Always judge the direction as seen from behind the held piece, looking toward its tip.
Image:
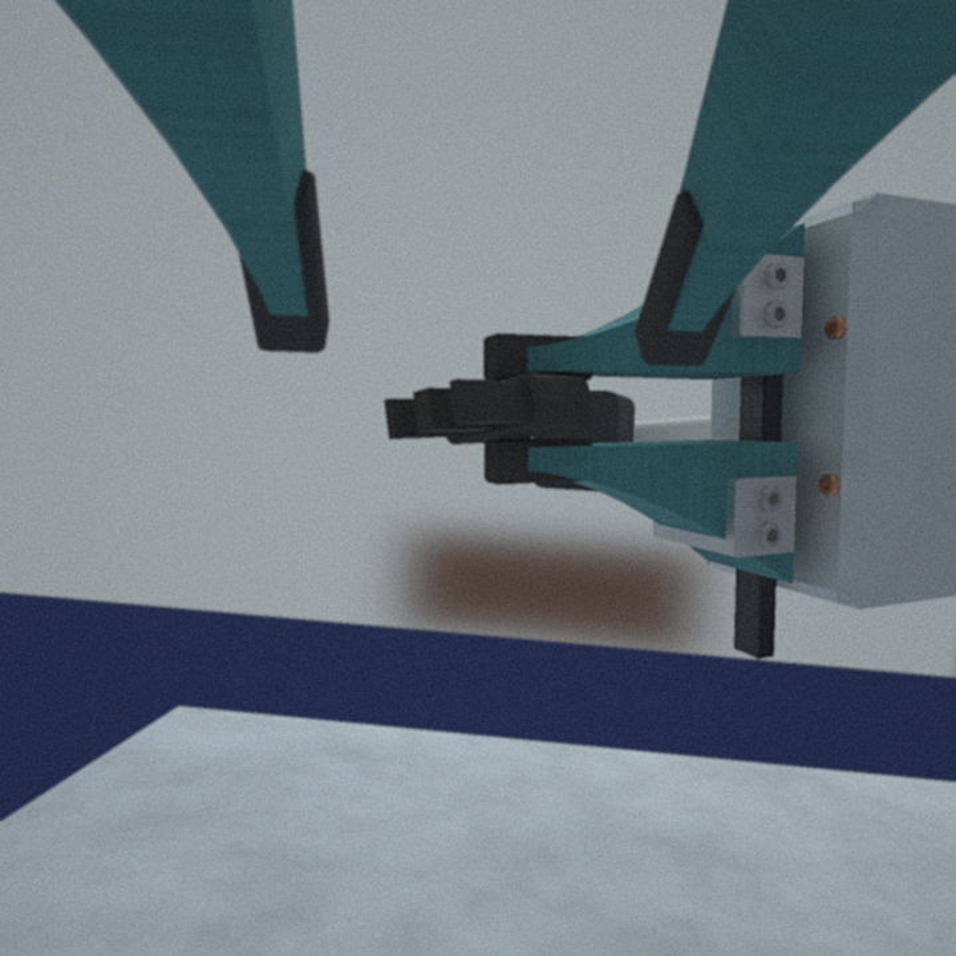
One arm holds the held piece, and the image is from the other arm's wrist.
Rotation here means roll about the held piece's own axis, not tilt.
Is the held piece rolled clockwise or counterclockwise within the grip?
clockwise
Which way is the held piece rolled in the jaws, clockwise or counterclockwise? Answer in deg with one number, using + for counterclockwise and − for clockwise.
-9.4
